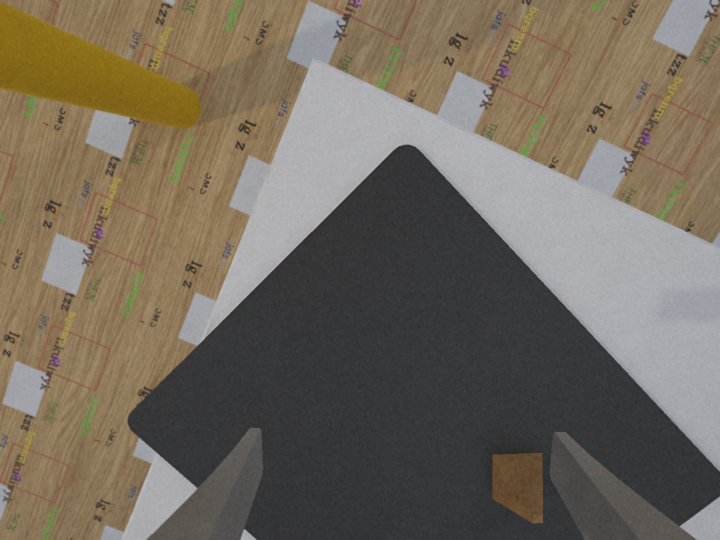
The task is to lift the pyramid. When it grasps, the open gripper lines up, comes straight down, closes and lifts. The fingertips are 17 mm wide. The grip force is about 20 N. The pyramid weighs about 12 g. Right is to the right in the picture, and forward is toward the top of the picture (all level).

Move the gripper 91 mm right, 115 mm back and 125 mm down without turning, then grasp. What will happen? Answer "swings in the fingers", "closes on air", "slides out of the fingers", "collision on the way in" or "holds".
holds

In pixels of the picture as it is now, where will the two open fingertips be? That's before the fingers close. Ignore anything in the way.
(457, 507) and (611, 509)

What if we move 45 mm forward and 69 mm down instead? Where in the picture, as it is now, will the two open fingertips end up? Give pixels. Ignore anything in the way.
(290, 274) and (503, 275)
